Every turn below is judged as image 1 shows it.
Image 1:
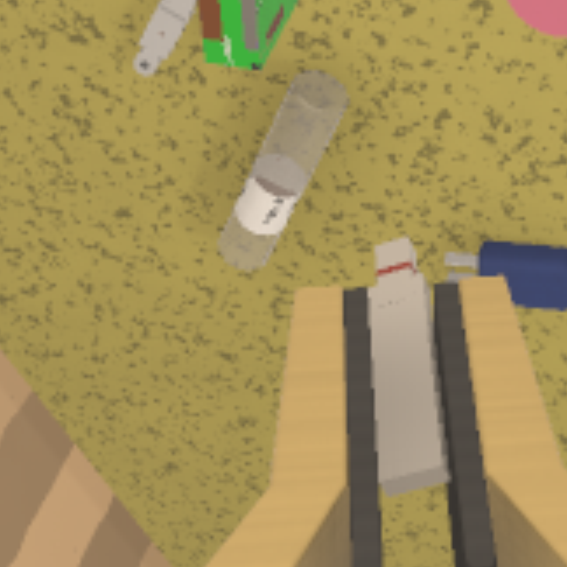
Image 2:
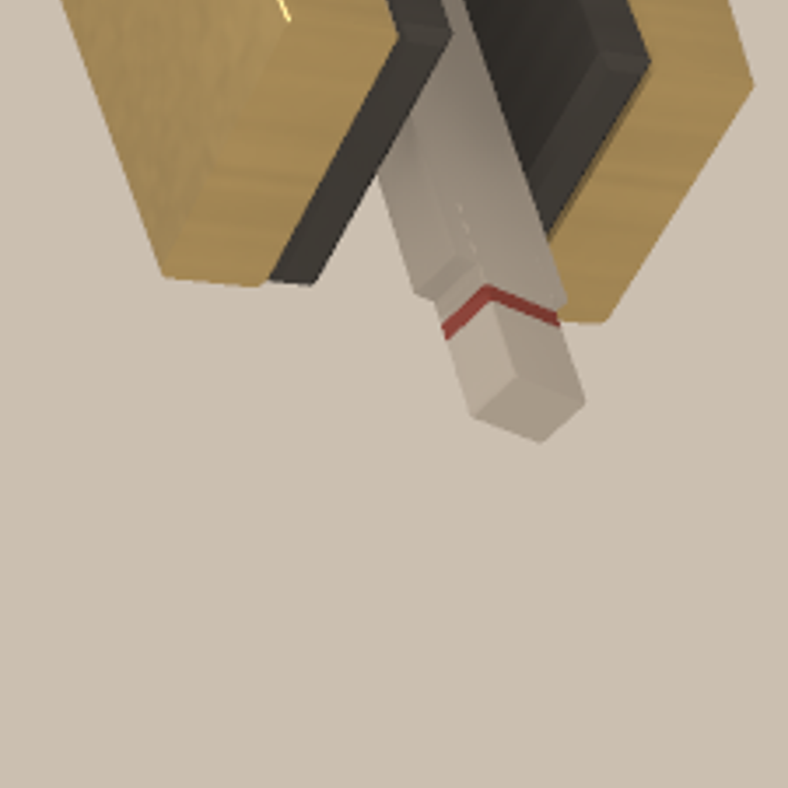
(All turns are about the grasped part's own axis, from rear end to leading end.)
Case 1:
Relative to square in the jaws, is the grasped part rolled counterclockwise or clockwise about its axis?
counterclockwise
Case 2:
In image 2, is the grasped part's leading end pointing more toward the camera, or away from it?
toward
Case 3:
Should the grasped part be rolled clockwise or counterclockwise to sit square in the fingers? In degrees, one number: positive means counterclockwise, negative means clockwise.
-18
